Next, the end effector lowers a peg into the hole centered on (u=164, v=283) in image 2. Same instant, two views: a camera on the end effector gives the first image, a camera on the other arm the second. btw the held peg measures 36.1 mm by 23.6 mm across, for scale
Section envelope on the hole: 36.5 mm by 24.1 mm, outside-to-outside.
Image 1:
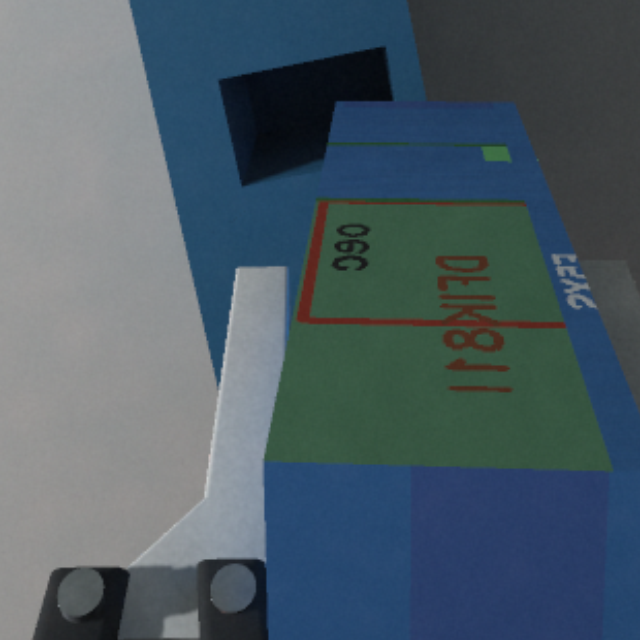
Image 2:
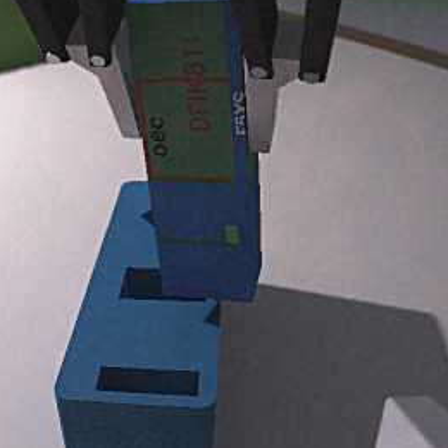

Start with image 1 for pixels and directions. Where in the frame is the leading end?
(424, 156)
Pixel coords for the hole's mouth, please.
(312, 116)
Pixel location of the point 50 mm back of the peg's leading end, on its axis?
(433, 265)
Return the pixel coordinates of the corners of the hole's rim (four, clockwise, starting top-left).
(217, 79), (385, 45), (407, 153), (241, 186)
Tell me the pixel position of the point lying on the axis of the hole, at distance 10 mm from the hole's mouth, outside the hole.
(312, 128)
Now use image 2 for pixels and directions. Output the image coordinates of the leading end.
(213, 280)
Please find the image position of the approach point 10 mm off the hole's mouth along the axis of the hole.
(163, 264)
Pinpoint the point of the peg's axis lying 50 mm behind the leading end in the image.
(204, 171)
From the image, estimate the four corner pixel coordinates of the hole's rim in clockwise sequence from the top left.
(126, 267), (207, 269), (205, 302), (118, 298)
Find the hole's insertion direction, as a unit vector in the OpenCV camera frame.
[0.06, 0.83, 0.56]
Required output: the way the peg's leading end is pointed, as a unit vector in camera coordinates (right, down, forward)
[0.14, 0.79, 0.59]
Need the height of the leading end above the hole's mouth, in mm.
10.0 mm
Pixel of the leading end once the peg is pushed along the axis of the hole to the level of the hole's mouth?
(213, 300)
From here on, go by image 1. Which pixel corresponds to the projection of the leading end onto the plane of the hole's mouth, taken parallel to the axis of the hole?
(420, 144)
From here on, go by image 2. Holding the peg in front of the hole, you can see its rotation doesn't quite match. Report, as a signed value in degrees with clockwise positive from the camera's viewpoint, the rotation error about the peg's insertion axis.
+11 degrees
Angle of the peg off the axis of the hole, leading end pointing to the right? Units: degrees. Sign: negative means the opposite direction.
5
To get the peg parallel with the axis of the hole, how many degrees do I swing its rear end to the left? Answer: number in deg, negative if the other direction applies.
-5
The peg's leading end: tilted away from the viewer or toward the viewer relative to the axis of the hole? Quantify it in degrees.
away, 3°
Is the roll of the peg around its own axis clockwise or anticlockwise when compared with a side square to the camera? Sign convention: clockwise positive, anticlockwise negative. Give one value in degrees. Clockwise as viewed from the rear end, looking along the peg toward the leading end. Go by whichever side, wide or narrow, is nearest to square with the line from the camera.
15
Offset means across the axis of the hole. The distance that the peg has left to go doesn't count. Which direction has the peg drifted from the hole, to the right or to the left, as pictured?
It has drifted to the right.
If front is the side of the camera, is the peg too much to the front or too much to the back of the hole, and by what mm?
Too much to the front, 11.9 mm.
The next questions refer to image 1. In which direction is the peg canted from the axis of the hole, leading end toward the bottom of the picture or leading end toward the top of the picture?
up
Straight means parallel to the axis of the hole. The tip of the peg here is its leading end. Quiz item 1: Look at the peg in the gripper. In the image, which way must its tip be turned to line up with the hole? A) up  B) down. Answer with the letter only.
B
